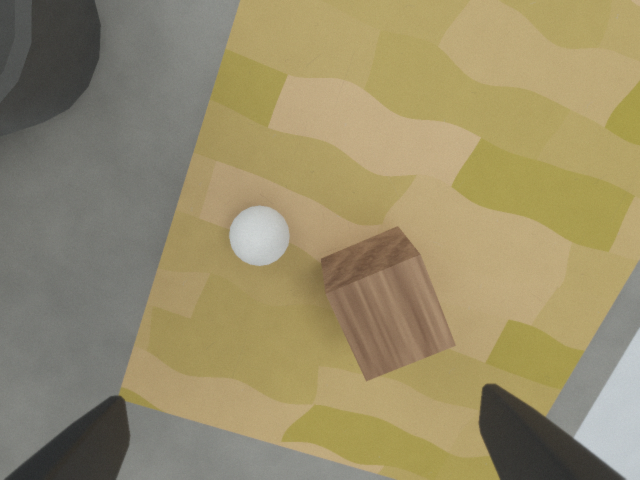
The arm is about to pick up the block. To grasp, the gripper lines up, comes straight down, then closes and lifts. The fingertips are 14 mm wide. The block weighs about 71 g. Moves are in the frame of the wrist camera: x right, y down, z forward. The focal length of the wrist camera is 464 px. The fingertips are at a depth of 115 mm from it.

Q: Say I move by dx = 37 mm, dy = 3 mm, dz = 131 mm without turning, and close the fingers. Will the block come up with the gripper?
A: Yes
